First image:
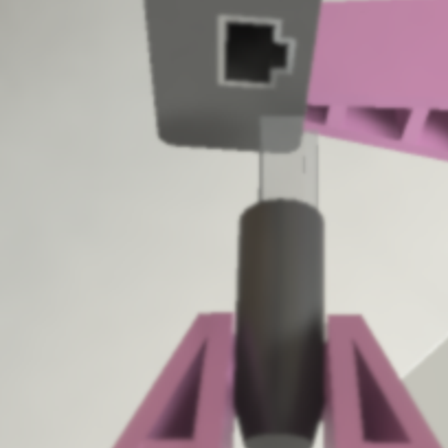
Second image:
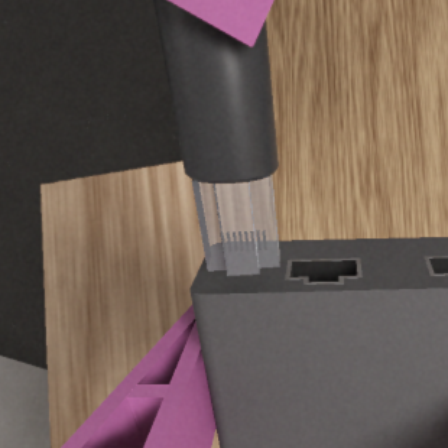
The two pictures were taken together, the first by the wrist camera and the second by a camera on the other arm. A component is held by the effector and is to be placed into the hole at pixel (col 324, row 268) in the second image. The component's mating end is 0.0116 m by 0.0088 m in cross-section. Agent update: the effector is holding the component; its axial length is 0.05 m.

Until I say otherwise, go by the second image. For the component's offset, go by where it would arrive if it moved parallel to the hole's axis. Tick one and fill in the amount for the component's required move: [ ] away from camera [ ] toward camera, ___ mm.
Away from camera, 4.7 mm
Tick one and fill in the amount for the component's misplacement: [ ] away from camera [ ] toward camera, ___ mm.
Toward camera, 4.7 mm
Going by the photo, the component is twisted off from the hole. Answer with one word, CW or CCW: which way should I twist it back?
CW
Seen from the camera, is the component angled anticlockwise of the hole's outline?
Yes
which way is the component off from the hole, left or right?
left
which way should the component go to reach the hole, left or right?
right
